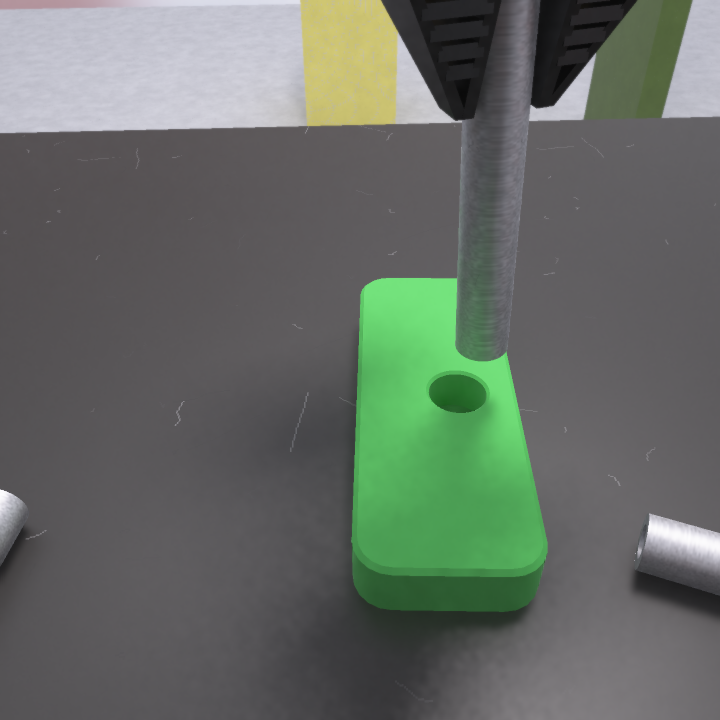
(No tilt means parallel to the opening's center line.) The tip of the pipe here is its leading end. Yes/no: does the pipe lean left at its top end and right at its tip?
yes

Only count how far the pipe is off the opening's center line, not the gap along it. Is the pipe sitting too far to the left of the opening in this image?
No

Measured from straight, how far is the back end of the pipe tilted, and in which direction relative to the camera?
2°, toward the camera

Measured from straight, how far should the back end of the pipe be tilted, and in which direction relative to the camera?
2°, away from the camera

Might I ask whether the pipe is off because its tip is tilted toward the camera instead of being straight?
No
